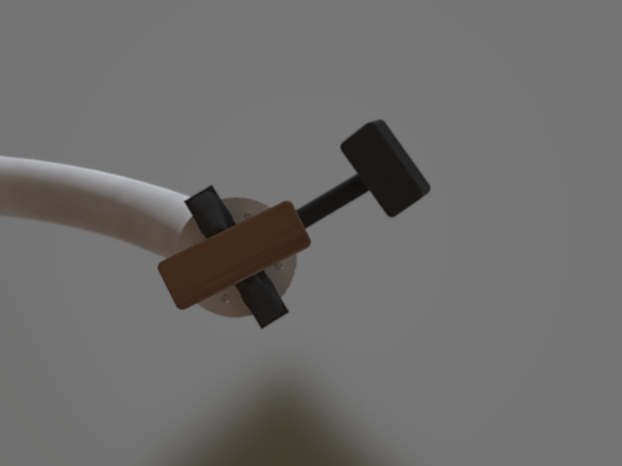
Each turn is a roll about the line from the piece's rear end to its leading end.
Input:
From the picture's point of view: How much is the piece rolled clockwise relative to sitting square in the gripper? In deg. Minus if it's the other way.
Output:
5
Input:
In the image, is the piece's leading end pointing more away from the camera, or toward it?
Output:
toward
